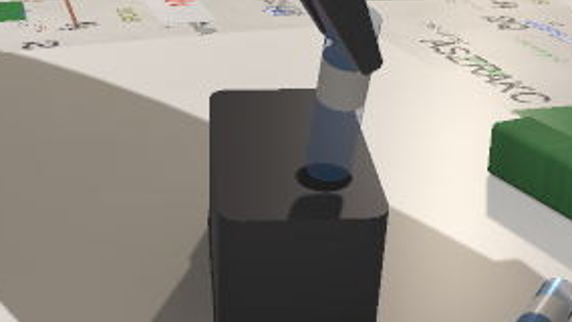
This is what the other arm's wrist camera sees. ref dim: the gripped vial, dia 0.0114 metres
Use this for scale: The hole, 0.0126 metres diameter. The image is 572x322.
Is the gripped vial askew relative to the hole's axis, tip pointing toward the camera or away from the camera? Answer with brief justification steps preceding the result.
If it were straight, the gripped vial would be seen about 61° from end-on
It's seen about 51° from end-on
Its back end leans 61 - 51 = 10° toward the camera, so its tip points away from the camera
Answer: away

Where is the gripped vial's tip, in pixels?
(327, 167)

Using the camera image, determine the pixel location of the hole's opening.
(323, 177)

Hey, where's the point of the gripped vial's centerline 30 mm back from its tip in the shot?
(346, 64)

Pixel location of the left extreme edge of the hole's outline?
(297, 175)

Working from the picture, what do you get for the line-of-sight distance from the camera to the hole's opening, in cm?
23.1 cm

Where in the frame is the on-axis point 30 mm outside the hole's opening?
(330, 62)

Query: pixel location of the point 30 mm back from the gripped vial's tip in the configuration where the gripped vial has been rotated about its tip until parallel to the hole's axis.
(334, 51)
